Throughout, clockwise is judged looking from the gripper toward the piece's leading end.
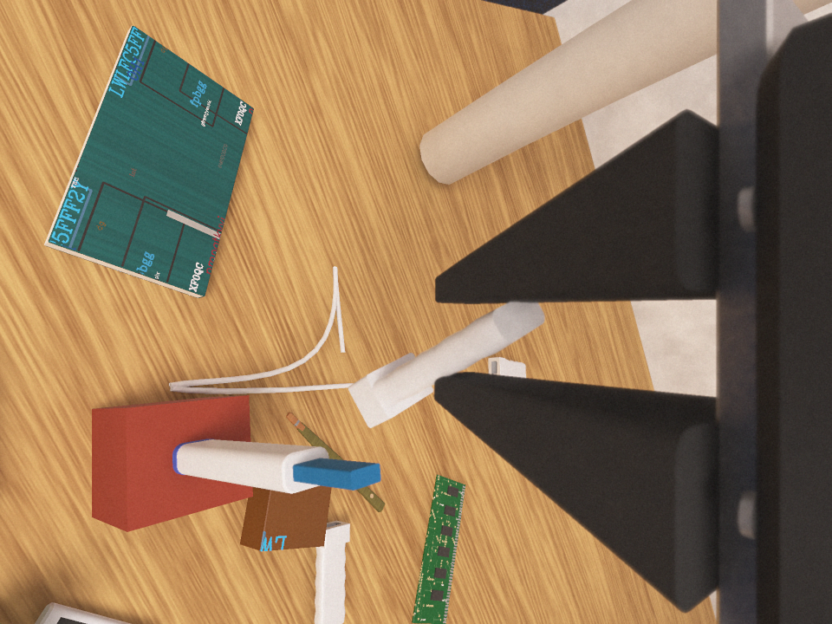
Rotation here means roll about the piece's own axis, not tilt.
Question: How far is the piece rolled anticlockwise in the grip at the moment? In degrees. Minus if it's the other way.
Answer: 18

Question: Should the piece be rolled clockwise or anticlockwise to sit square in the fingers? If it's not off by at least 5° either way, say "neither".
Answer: clockwise

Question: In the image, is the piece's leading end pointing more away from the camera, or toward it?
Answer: away
